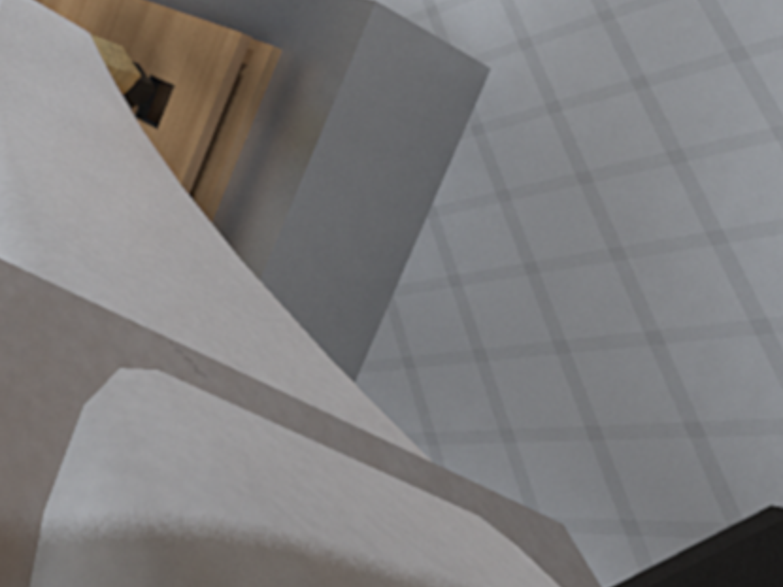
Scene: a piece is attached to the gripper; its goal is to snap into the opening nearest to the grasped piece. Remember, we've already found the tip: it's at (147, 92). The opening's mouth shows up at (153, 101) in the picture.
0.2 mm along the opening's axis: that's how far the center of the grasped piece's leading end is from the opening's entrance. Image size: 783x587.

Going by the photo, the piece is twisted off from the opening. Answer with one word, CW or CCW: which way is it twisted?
CW
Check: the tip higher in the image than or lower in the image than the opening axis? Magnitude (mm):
higher, 1 mm
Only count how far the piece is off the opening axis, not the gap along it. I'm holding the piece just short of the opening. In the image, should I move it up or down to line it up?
down
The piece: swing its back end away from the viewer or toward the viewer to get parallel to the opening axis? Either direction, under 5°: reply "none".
none
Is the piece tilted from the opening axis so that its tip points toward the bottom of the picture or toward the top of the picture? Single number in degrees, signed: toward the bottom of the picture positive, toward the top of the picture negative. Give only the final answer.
0
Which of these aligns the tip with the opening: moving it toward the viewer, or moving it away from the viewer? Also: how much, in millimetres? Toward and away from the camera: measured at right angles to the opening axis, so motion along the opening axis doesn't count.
toward, 2 mm
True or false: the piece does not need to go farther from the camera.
True
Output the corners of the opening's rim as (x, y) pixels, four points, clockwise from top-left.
(151, 76), (173, 86), (156, 127), (135, 116)
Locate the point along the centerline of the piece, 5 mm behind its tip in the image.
(131, 87)
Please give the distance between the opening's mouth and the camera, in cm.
14.8 cm
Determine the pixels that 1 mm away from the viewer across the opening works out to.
4.0
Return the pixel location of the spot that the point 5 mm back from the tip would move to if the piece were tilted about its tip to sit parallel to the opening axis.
(131, 87)
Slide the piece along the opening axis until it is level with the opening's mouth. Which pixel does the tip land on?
(148, 92)
